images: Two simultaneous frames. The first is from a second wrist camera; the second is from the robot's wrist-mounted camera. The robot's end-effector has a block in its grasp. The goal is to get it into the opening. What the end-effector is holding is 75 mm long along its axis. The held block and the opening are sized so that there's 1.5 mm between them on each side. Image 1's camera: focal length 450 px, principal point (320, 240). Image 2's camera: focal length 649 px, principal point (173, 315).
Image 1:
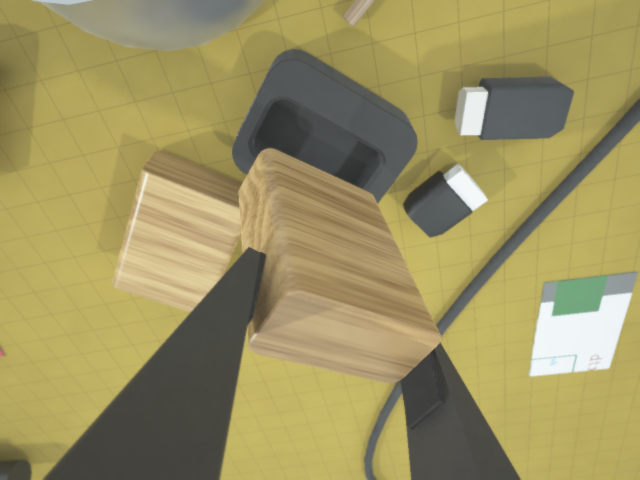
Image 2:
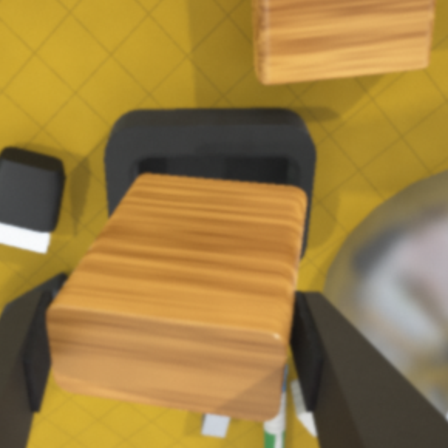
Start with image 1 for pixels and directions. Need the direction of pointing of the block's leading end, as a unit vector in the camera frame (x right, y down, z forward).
[-0.17, -0.62, 0.76]
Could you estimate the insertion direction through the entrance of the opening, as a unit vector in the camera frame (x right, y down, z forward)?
[0.00, -0.56, 0.83]
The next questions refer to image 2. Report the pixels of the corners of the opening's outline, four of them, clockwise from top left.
(133, 159), (296, 158), (289, 232), (137, 233)
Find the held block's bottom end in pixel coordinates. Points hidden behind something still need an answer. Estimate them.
(217, 217)
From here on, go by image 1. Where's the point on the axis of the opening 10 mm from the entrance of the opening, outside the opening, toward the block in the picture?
(317, 163)
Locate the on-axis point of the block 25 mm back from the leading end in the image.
(319, 234)
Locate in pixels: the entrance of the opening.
(317, 154)
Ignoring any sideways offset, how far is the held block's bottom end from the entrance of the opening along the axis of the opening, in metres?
0.0303 m
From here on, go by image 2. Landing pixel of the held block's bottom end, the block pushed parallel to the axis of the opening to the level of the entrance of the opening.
(215, 180)
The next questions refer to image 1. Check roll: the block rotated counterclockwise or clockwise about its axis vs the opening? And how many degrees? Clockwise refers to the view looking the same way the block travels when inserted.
1° clockwise
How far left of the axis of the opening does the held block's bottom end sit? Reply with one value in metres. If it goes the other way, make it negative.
+0.0035
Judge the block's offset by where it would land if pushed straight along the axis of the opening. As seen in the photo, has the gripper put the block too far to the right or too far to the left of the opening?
It has put it too far to the left.
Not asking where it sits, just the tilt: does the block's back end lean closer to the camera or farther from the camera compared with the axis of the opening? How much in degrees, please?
5° farther
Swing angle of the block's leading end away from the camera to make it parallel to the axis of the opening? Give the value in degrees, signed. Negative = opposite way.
+5
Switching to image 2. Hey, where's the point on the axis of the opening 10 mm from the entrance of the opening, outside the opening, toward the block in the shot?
(214, 209)
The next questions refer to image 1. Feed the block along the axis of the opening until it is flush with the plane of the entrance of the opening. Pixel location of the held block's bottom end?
(309, 165)
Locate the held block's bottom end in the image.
(308, 196)
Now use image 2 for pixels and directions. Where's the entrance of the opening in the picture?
(213, 197)
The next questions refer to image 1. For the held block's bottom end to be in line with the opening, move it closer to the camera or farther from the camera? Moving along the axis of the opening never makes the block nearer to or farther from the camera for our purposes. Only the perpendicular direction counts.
closer
